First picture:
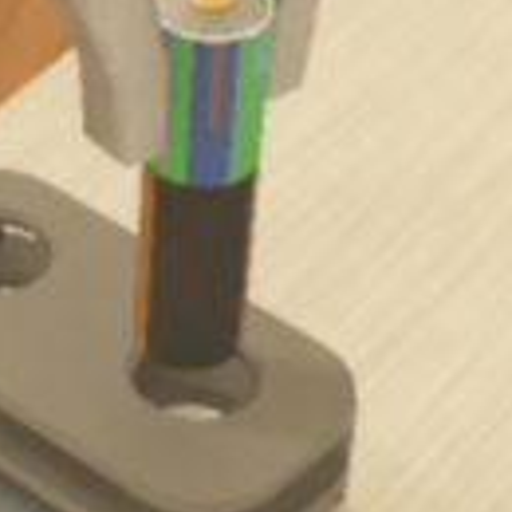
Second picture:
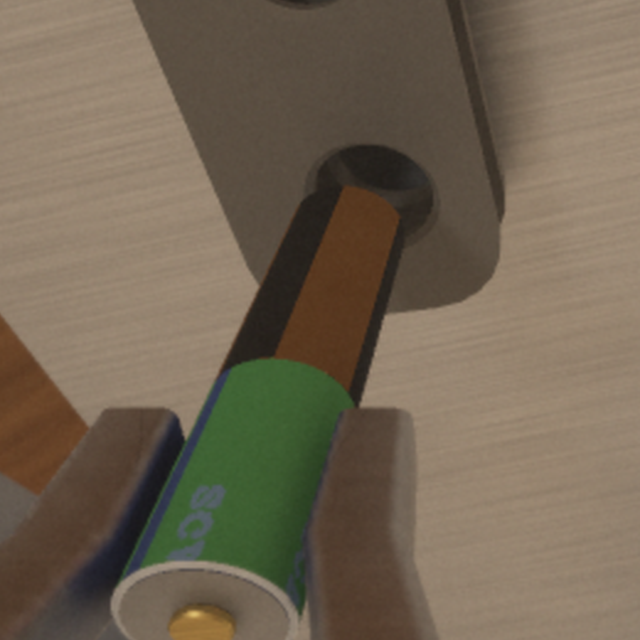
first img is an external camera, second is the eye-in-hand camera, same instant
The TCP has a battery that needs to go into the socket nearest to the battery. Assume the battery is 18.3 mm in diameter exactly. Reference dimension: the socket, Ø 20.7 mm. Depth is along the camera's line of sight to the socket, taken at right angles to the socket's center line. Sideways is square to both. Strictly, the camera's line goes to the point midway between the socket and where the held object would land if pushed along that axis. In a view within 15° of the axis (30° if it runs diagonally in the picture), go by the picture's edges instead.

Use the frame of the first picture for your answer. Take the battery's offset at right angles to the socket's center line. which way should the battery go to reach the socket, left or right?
right
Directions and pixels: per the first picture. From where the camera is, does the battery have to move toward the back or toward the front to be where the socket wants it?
back
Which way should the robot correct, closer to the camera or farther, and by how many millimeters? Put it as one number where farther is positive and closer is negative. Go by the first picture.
+1.3 mm
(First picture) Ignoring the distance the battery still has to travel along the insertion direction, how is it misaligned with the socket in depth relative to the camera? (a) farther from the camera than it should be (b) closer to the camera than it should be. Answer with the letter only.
b
